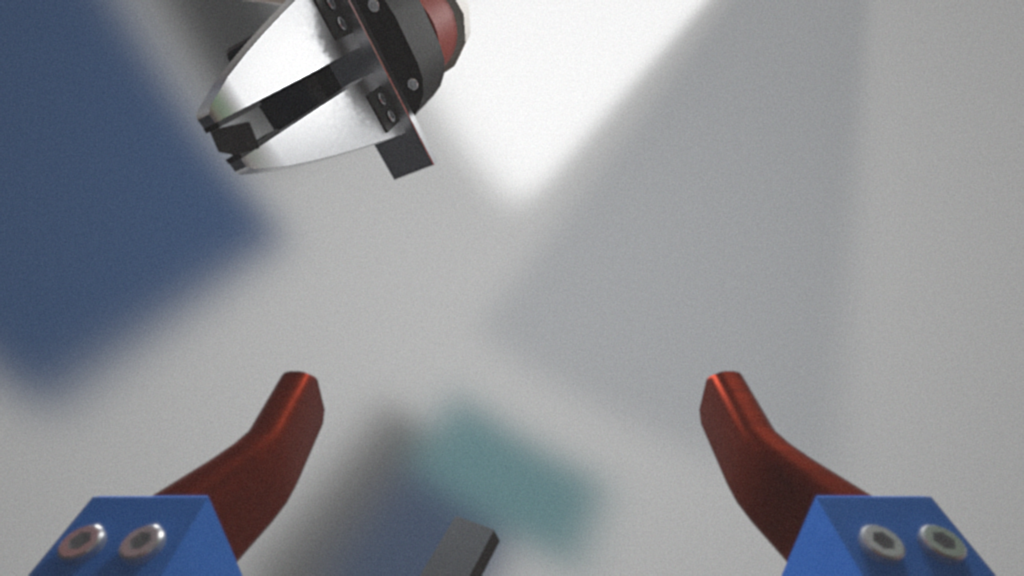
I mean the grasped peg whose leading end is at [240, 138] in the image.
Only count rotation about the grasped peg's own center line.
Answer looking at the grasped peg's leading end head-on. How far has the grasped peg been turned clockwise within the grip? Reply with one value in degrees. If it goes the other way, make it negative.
14
